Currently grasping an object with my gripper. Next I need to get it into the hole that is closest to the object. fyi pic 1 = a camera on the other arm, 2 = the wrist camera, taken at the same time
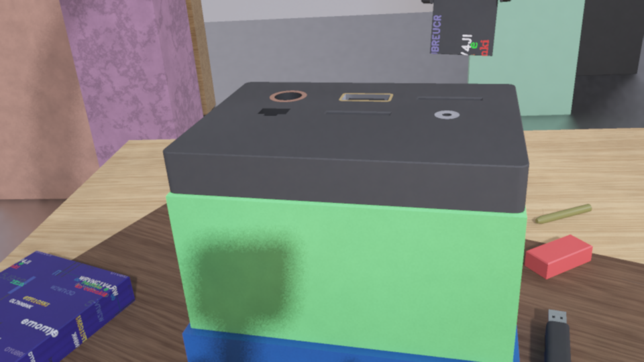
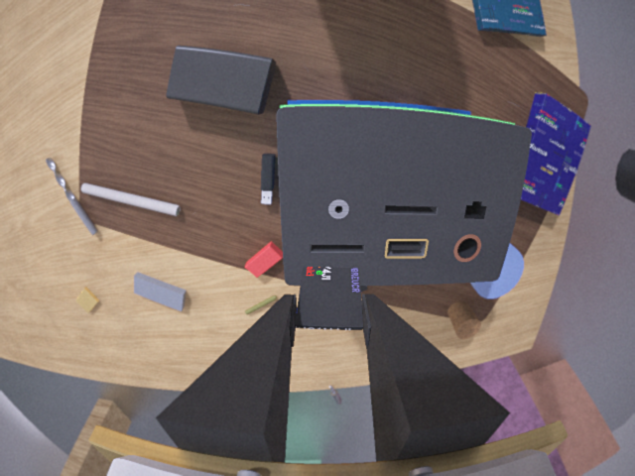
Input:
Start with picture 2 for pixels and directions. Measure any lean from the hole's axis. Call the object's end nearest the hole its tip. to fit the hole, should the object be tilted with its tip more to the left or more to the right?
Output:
left
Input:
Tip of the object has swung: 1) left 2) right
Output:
2
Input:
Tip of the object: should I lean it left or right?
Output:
Left.
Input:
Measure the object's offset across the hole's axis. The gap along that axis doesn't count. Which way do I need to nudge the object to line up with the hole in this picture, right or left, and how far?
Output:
Right, 3.8 mm
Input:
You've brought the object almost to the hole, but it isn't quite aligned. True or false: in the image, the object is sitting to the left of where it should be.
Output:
True
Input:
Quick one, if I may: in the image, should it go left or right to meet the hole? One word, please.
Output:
right
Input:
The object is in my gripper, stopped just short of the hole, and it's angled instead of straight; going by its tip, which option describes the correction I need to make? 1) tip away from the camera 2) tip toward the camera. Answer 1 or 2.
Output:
1
